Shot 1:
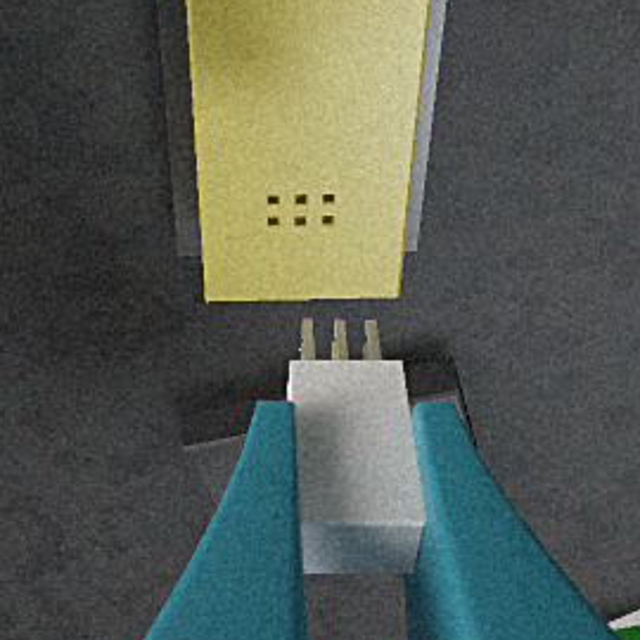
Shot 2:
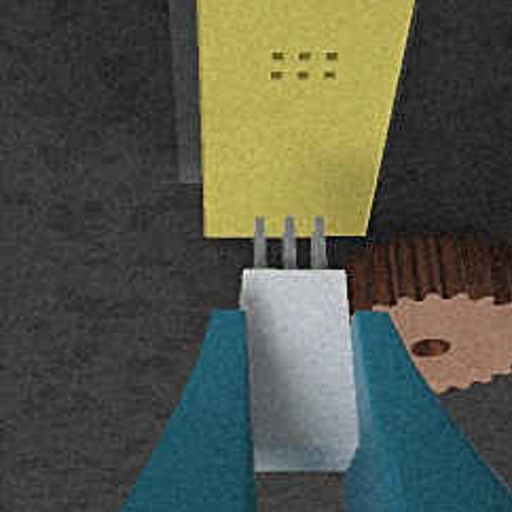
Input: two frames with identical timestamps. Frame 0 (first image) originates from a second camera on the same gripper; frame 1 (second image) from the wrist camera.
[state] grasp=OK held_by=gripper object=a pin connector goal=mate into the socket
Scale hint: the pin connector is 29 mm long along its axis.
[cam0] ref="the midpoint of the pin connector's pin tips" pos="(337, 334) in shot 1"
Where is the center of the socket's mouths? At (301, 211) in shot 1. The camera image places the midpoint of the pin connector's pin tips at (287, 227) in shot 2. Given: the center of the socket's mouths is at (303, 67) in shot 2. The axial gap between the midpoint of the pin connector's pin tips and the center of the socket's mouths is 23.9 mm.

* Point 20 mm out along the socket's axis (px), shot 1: (309, 324)
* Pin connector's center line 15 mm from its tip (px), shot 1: (347, 436)
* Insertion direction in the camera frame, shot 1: [-0.01, -0.72, 0.69]
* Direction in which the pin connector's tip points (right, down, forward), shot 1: [-0.01, -0.68, 0.73]
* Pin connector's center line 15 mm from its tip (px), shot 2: (293, 340)
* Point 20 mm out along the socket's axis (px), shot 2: (311, 189)
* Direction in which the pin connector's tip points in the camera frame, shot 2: [0.00, -0.87, 0.50]
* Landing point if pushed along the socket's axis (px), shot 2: (280, 78)
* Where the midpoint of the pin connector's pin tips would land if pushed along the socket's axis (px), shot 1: (324, 196)
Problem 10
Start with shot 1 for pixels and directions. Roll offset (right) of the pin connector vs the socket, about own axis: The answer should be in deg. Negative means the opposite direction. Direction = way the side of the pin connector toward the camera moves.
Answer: 2
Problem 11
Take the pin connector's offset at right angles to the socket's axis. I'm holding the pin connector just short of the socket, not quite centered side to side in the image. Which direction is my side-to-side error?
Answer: Rightward.
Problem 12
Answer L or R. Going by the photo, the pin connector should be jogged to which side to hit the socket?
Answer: L
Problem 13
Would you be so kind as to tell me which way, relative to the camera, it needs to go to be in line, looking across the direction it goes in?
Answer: Away from the camera
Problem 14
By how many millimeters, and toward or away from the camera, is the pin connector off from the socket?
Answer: 2.0 mm toward the camera.
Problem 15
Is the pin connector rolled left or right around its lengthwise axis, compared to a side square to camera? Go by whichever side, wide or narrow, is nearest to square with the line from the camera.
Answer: Right
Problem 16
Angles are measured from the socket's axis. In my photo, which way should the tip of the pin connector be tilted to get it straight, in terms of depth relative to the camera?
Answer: Toward the camera
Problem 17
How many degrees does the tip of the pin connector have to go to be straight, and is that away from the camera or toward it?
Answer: 3°, toward the camera
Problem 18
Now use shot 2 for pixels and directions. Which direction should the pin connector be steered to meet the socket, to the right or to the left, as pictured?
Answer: It should be steered to the right.
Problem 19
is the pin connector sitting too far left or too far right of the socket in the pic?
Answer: too far left
